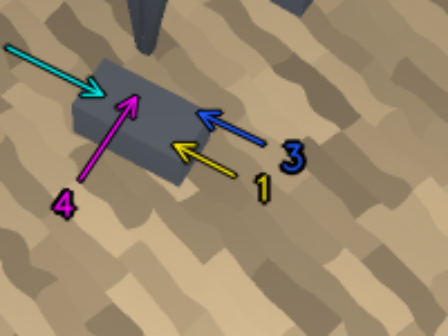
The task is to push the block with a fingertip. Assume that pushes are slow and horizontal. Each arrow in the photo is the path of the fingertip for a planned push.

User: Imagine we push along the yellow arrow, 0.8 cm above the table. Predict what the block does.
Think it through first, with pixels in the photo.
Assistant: The push goes from [234, 175] to [175, 144].
In the photo, it goes mostly left.
The center of mass is at [141, 122]. Projected to the push's height, it's at [141, 127].
The push's line passes through the center of mass.
Pushing left, through the center of mass, slides it with almost no turn.
Answer: It slides along with almost no turn.
